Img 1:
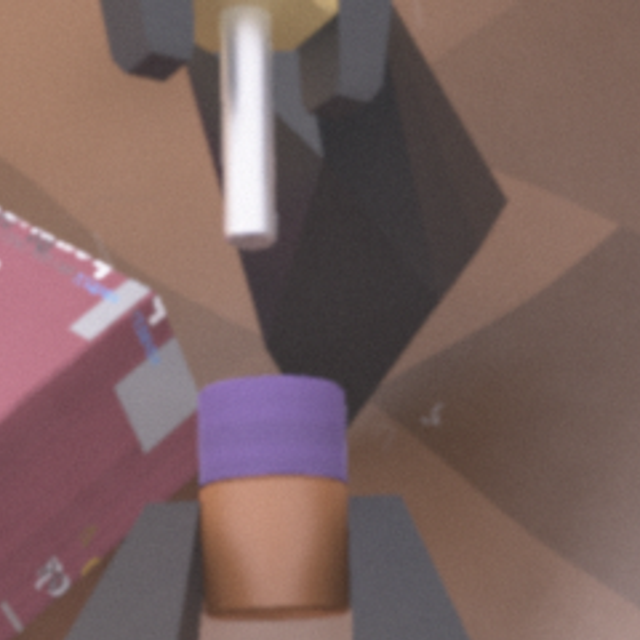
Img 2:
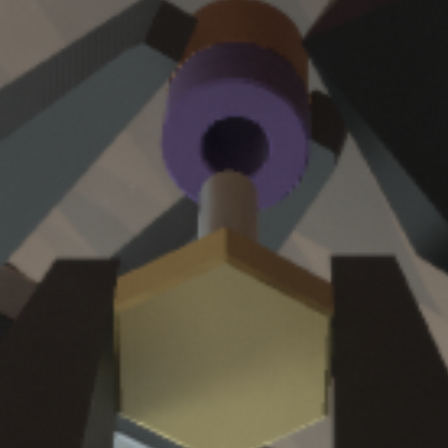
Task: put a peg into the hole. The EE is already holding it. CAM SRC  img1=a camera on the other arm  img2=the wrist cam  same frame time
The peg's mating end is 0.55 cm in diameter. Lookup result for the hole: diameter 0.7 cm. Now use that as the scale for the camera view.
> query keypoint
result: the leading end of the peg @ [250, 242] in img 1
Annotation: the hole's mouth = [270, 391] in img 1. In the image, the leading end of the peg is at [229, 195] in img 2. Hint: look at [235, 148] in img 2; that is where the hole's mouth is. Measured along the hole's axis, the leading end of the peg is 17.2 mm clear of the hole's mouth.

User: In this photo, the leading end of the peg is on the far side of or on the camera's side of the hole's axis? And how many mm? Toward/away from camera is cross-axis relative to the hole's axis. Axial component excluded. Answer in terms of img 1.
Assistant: Far side, 3 mm
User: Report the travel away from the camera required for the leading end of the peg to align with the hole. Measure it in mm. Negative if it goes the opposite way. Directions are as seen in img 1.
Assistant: -3
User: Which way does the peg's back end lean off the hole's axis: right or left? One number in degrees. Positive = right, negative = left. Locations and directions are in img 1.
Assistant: 0.6
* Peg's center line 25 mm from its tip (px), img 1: [245, 20]
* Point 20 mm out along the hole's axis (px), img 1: [264, 208]
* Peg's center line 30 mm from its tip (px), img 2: [223, 359]
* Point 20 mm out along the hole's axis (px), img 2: [230, 238]
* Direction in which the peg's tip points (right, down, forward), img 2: [-0.08, -0.53, 0.84]
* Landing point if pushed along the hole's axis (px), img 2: [233, 120]
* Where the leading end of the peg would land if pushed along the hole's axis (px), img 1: [255, 397]
